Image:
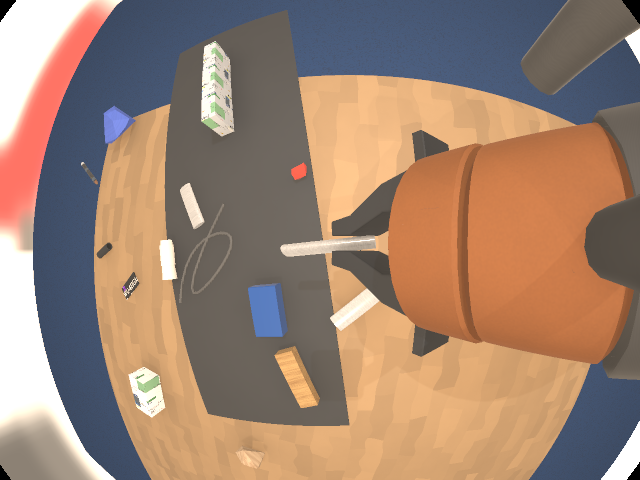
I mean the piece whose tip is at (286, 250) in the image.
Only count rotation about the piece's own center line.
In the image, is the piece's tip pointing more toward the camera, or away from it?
Away
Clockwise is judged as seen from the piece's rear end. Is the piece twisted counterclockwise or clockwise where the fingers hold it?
Clockwise
